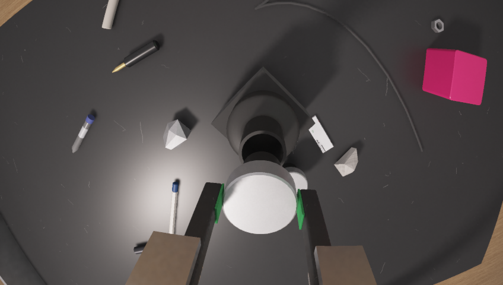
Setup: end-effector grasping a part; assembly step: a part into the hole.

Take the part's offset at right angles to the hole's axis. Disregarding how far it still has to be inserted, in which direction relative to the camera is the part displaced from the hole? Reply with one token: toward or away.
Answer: away
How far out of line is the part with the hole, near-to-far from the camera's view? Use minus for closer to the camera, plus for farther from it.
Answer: +6.1 mm
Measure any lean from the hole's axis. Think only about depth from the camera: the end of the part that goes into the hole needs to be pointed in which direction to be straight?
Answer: Away from the camera
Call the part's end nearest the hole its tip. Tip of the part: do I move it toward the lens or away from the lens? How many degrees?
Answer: Away from the lens, 2°
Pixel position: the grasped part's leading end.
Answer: (261, 169)
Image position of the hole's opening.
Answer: (262, 153)
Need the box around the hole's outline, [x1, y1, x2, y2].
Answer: [241, 133, 283, 172]
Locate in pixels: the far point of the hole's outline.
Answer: (262, 172)
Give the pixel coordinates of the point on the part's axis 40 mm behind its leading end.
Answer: (259, 204)
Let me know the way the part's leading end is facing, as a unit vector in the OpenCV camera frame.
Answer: [0.06, -0.37, 0.93]
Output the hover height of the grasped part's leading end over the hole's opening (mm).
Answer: 12.2 mm
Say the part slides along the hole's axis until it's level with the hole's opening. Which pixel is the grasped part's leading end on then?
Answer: (261, 161)
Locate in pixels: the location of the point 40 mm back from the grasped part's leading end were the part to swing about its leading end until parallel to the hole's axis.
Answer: (260, 201)
